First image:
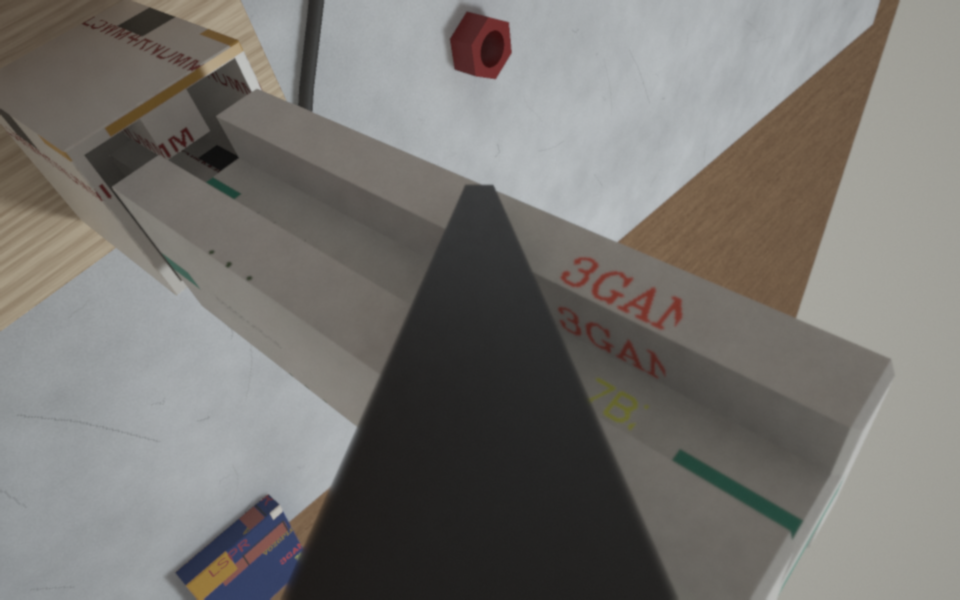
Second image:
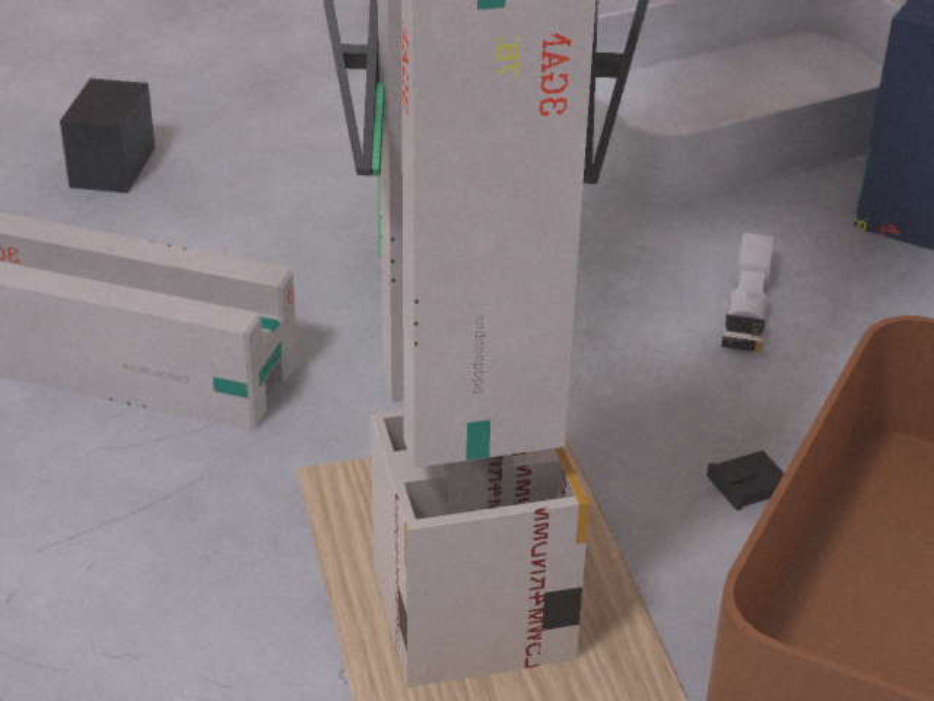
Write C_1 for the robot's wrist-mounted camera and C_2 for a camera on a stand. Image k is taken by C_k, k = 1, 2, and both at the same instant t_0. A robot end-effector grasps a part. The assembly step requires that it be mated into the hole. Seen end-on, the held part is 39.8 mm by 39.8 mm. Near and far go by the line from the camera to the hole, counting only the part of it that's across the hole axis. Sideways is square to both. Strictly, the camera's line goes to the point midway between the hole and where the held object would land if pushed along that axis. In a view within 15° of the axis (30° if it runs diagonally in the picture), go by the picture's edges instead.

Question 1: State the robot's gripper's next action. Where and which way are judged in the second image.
Move the part 2 mm to the right and 3 mm nearer to the camera. Then slide it straight in.
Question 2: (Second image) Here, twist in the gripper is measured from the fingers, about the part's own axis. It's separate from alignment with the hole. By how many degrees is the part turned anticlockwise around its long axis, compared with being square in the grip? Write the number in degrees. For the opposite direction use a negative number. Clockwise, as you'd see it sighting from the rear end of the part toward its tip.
+16
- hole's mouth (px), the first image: (206, 174)
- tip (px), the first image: (225, 199)
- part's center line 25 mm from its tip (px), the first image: (285, 236)
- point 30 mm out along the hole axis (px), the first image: (275, 213)
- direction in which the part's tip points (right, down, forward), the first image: [-0.74, -0.40, 0.53]
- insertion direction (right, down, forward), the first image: [-0.74, -0.40, 0.53]
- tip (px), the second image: (471, 413)
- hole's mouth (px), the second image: (476, 456)
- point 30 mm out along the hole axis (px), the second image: (479, 366)
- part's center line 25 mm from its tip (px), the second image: (473, 336)
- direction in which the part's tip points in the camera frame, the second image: [-0.01, 0.80, 0.59]
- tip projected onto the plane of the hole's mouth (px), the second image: (470, 449)
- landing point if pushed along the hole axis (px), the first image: (199, 183)
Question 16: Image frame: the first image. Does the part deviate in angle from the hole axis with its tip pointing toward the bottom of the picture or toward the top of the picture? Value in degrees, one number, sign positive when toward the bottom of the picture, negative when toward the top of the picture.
0
